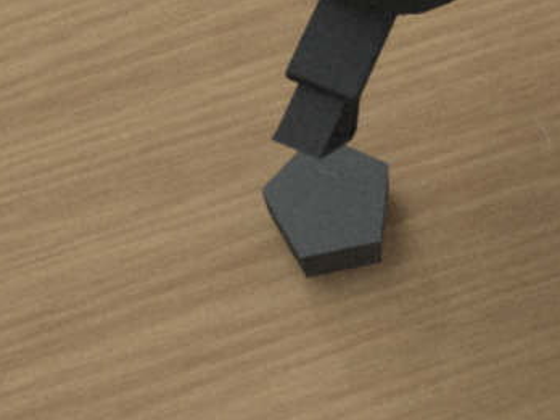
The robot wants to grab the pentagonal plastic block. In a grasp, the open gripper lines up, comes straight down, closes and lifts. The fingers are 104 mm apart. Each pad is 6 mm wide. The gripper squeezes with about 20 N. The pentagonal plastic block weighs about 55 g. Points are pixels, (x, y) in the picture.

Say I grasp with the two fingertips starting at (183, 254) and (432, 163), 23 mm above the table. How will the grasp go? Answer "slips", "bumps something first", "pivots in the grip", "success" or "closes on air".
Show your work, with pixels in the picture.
Way in: clear.
The fingers overlap it by 15 mm from their tips.
Width at the pads: 48 mm
Once gripped, the pads press on it about 5° from head-on.
Weight: about 55 g
Center of mass: (331, 208), 4 mm horizontally from the middle of where it's gripped
The pads can hold that.
Answer: success
